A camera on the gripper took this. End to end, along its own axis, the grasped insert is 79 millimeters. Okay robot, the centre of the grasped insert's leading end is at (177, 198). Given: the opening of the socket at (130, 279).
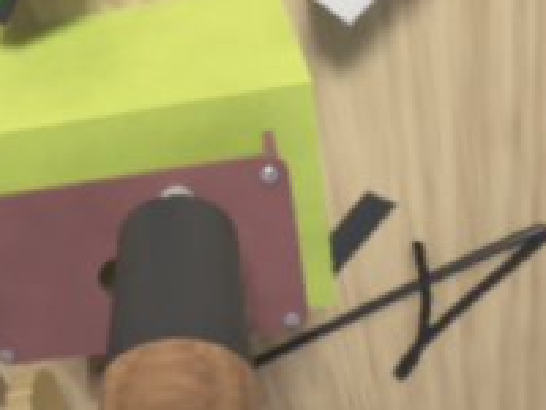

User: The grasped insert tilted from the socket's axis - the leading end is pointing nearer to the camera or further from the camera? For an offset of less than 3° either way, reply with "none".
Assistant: none

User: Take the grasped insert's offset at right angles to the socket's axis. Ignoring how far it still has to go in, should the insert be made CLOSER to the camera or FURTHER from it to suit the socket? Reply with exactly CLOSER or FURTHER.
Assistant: FURTHER

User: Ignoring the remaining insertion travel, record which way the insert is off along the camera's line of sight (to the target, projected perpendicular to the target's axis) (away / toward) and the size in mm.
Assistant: Toward, 32 mm
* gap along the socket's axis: 1 mm
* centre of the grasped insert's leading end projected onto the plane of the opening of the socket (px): (177, 196)
